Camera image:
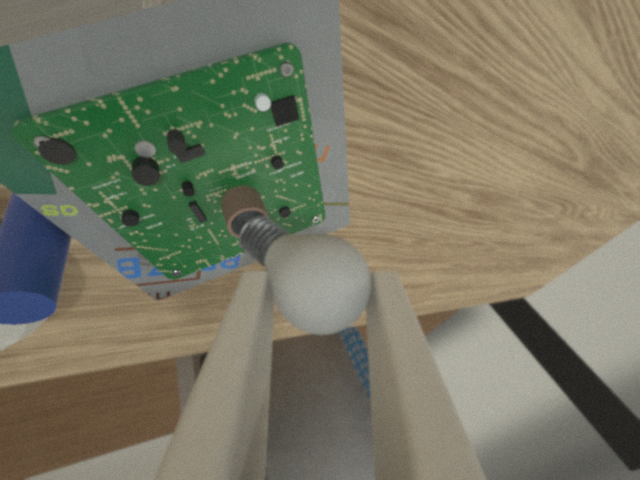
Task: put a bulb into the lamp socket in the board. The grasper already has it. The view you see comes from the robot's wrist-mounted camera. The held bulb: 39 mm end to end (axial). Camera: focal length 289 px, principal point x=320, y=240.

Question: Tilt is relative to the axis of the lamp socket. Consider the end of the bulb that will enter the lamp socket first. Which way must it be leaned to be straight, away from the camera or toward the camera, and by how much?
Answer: Toward the camera, 3.4°
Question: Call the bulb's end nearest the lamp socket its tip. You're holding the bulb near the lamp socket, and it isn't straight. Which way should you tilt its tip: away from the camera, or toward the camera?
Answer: toward
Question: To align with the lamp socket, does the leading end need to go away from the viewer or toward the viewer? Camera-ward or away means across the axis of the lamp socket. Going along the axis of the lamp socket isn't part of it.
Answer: Away
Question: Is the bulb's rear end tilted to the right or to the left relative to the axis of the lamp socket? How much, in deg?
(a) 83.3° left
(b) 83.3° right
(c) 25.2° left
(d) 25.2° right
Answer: d
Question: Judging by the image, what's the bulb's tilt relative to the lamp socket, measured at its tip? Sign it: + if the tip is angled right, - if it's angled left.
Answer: -25.2°
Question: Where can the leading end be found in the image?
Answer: x=254, y=232
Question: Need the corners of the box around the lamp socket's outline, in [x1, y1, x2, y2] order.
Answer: [230, 210, 265, 236]
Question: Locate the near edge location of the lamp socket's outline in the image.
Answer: x=244, y=211
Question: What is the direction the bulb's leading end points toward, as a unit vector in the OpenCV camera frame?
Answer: [-0.73, -0.48, 0.48]
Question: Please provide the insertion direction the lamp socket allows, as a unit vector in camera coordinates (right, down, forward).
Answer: [-0.38, -0.72, 0.59]
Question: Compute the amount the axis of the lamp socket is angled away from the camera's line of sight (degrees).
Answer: 45.7
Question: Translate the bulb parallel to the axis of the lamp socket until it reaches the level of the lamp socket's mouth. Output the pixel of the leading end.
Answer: x=240, y=190
